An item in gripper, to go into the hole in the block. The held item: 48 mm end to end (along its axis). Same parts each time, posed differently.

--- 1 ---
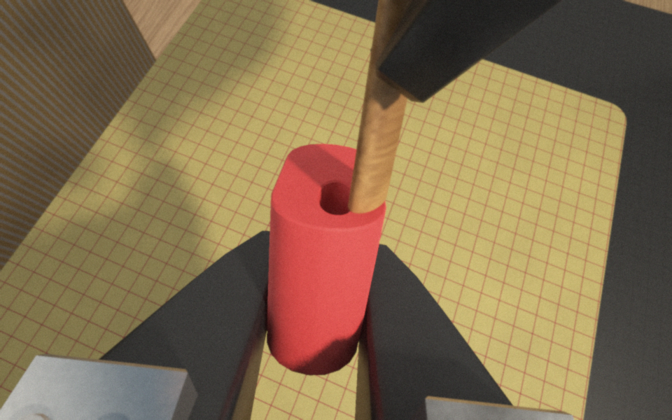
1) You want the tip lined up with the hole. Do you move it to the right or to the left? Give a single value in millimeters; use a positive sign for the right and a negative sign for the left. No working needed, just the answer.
-5

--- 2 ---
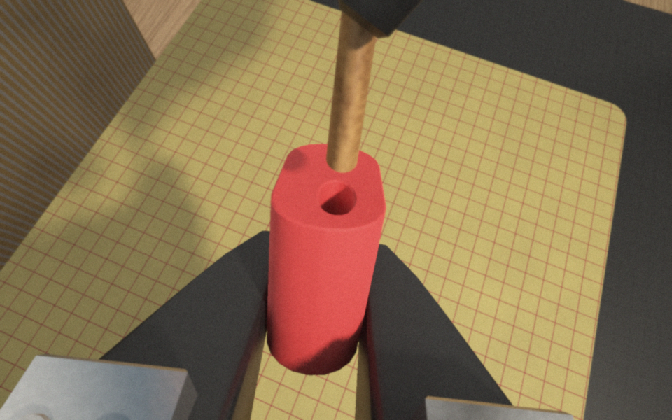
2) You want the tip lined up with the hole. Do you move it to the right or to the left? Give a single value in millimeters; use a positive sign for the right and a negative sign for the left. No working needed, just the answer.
0
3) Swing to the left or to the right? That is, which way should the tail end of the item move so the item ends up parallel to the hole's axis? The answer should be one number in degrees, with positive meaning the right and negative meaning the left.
0.0

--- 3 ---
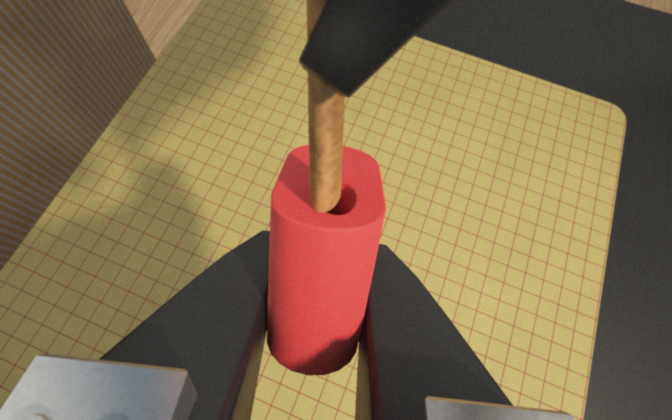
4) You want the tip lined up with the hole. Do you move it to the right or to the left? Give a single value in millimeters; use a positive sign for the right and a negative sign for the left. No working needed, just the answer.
2
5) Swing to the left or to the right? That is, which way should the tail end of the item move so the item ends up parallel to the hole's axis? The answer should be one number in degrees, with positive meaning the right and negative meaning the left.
4.6

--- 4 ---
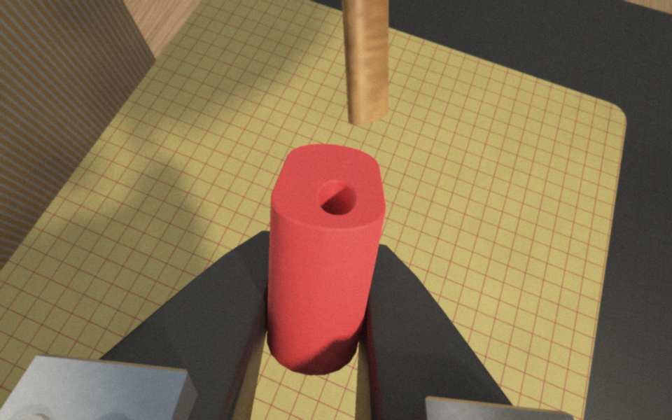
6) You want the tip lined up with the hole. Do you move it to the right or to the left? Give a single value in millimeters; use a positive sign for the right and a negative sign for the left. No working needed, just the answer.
-3
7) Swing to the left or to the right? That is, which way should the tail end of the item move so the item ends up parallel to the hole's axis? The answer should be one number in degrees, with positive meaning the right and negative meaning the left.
10.6
